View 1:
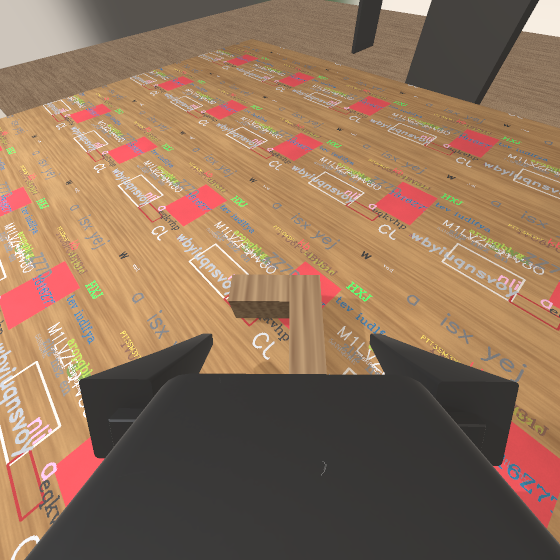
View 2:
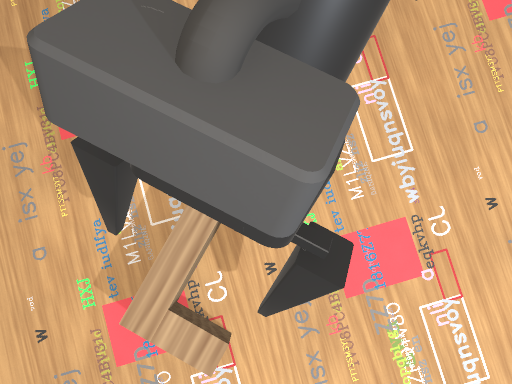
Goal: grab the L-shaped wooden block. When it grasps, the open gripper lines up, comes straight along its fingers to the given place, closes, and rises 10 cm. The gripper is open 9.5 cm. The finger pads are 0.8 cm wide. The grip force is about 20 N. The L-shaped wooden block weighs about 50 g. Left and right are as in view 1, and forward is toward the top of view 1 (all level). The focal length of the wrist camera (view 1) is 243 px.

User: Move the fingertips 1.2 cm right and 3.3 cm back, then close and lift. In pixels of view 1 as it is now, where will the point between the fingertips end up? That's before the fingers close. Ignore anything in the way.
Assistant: (314, 400)

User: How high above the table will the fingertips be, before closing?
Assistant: 2.9 cm

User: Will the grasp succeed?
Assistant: Yes
